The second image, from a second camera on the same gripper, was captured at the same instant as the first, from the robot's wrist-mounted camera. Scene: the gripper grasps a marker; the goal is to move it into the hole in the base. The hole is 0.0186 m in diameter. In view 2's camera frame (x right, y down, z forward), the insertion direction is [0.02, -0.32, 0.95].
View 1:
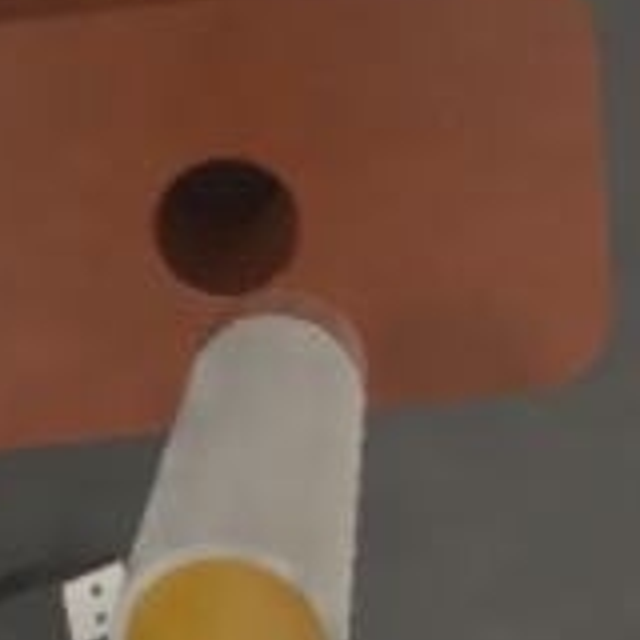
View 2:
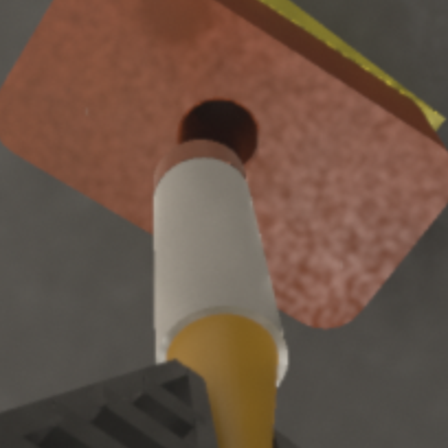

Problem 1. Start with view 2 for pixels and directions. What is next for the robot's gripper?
Swing the marker's back end 6.1° to the left and 3.0° toward the viewer, pivoting on its leading end. Move the marker 3 mm to the right and 5 mm away from the viewer. Then push it straight in.
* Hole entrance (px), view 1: [226, 230]
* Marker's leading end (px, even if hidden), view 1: [282, 363]
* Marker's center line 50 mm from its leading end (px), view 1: [234, 606]
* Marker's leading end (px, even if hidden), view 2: [199, 180]
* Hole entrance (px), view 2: [219, 137]
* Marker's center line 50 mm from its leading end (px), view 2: [218, 333]
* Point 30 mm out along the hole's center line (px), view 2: [214, 186]
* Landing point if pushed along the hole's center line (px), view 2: [208, 115]
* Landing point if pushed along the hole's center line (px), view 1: [268, 250]

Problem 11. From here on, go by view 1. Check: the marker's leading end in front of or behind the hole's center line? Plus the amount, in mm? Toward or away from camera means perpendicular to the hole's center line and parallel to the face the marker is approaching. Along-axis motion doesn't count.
Behind, 3 mm
